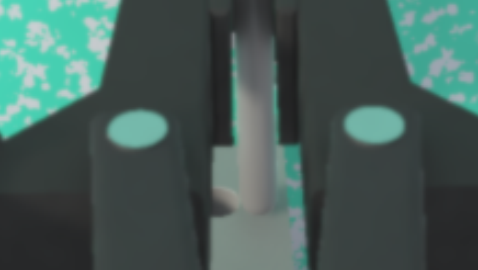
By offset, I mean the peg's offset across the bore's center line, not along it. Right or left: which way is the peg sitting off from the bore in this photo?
right

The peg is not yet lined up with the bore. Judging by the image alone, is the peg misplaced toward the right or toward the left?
Toward the right

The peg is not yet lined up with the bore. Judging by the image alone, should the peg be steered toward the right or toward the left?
Toward the left

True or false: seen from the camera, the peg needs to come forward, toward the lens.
False

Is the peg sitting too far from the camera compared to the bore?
No

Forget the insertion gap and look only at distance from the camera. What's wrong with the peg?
Too close to the camera.

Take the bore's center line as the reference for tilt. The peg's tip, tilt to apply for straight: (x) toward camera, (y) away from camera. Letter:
y

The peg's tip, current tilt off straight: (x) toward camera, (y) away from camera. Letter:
x
